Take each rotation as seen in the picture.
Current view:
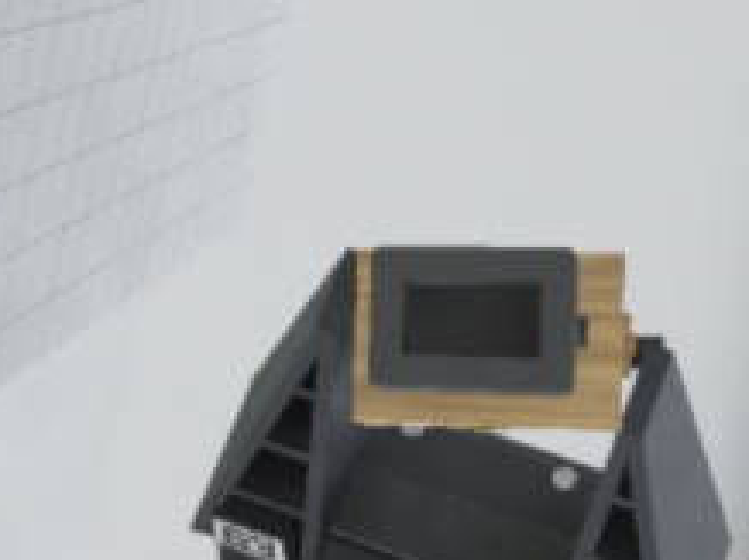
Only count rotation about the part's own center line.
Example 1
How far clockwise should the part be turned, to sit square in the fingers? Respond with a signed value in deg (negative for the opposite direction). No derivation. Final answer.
17
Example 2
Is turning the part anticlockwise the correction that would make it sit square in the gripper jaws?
No
